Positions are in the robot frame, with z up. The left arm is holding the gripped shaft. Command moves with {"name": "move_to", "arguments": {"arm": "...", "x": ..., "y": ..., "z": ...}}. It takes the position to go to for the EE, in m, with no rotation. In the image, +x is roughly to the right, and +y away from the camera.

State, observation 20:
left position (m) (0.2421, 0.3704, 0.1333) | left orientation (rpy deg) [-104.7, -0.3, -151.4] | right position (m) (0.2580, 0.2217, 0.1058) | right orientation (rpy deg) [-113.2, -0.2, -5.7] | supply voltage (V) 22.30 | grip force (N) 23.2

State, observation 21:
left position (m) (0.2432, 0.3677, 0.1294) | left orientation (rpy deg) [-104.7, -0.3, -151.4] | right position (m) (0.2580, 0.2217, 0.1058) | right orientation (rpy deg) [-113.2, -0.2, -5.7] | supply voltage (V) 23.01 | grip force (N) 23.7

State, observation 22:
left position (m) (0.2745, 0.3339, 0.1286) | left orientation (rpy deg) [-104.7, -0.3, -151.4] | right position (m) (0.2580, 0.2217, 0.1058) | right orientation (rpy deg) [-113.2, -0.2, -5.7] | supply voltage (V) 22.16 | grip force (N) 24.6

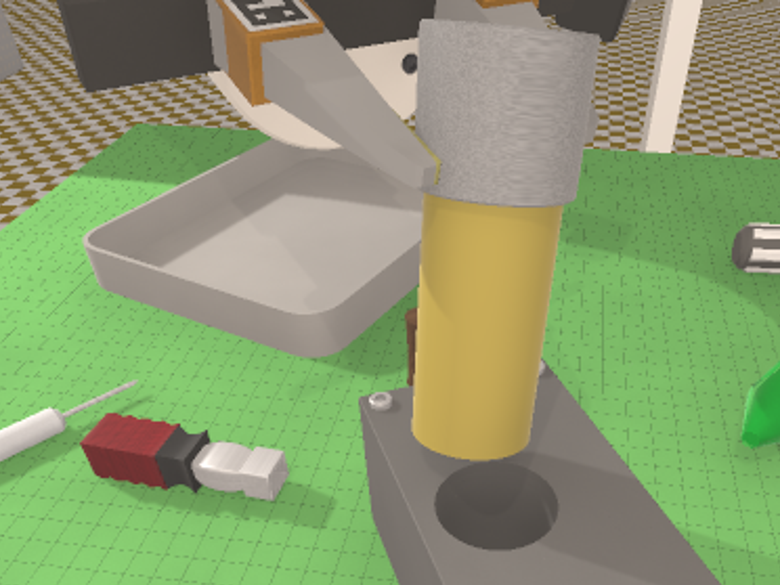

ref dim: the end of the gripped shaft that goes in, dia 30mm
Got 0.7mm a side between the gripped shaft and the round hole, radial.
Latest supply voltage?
22.16 V
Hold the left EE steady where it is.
{"name": "move_to", "arguments": {"arm": "left", "x": 0.2745, "y": 0.3339, "z": 0.1286}}
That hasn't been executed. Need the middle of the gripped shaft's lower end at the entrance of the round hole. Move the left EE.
{"name": "move_to", "arguments": {"arm": "left", "x": 0.2796, "y": 0.3197, "z": 0.1162}}
